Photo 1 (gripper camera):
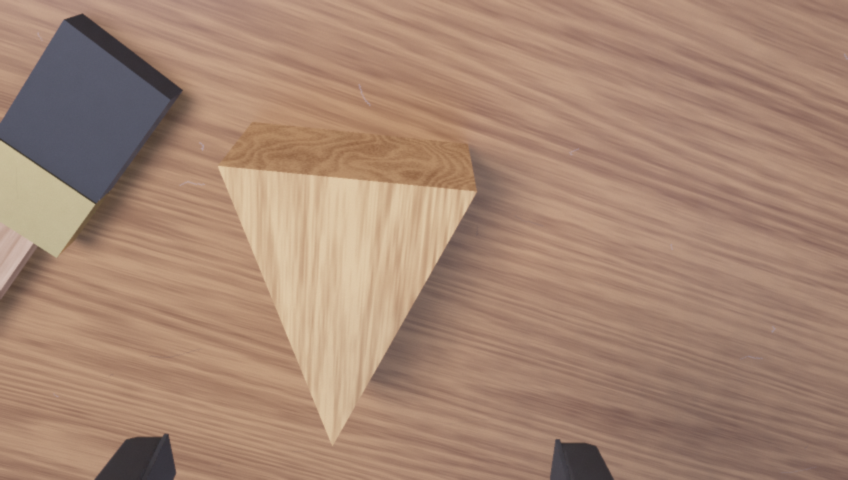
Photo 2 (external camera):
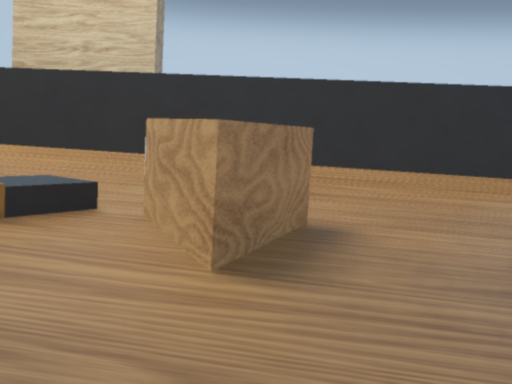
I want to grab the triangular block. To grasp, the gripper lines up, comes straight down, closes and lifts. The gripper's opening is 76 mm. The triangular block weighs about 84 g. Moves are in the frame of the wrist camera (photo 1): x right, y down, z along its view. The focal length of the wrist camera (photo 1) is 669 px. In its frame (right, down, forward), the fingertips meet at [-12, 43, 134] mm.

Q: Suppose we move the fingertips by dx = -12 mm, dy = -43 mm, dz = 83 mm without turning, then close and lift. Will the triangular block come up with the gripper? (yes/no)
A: yes

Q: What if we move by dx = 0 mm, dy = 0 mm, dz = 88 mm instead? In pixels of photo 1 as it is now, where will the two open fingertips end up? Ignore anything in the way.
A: [272, 368] and [501, 371]
